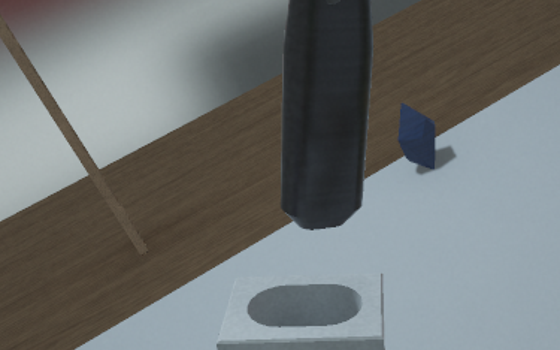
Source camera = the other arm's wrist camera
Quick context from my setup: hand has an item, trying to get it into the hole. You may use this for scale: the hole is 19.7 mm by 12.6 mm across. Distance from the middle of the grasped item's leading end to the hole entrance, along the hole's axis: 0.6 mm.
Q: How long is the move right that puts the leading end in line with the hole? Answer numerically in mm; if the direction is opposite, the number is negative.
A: -4.1
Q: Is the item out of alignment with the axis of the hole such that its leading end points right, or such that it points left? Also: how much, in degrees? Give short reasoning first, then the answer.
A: Leading end at [321, 221]
30 mm back along its center line: [327, 79]
If it were straight, that would be at [311, 78]
The difference has a component of 16.2 px right
At about 5.43 px/mm, that's 16.2 / 5.43 = 3.0 mm
Its rear end leans asin(3.0 / 30) = 6° that way, so its leading end points left
So: left, 6°
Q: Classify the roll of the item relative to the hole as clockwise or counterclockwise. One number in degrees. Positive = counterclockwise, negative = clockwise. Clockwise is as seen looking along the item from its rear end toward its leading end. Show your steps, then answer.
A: Across its leading end, its midline runs from [297, 224] to [343, 218]
Matched to the hole, that would run from [296, 220] to [345, 223]
So it's rolled about 24° counterclockwise
So: +24
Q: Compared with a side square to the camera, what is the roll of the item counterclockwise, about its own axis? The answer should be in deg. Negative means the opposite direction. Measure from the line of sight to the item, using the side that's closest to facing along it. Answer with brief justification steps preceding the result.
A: Across its leading end, its midline runs from [297, 224] to [343, 218]
Square to the camera, that would run from [296, 220] to [345, 222]
So it's rolled about 21° counterclockwise
So: +21
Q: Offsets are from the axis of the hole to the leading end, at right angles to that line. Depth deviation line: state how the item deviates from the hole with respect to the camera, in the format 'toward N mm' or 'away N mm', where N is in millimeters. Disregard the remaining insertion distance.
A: away 28.5 mm
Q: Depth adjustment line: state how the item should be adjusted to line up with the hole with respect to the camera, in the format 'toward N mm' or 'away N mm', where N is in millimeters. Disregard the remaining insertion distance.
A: toward 28.5 mm
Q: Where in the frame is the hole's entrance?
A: [305, 304]
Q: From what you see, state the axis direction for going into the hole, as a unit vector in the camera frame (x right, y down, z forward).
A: [0.00, 0.88, 0.48]
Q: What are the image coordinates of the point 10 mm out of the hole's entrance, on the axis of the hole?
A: [300, 254]
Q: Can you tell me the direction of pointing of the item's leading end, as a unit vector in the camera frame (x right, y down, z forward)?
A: [-0.10, 0.87, 0.48]
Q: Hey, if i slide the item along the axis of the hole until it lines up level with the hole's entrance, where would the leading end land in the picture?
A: [321, 224]
